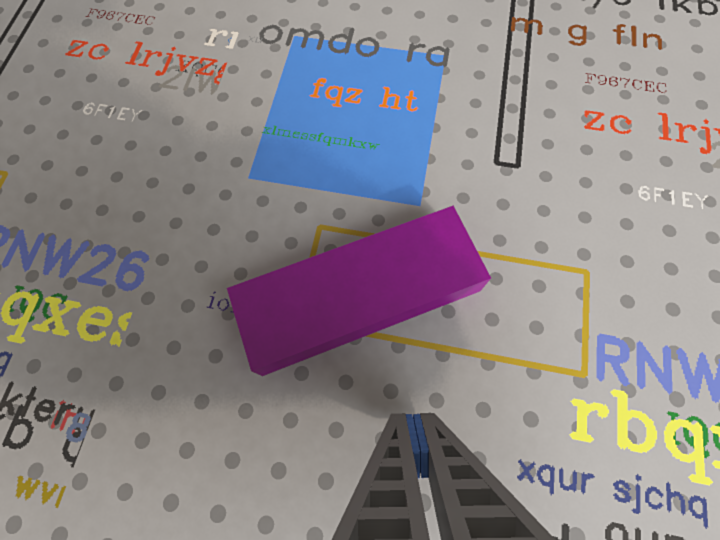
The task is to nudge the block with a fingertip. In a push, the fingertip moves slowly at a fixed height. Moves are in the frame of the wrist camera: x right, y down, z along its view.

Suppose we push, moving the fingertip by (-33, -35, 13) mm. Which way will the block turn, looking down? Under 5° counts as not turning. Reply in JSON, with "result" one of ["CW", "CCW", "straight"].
{"result": "CW"}

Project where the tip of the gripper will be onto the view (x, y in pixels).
(283, 277)
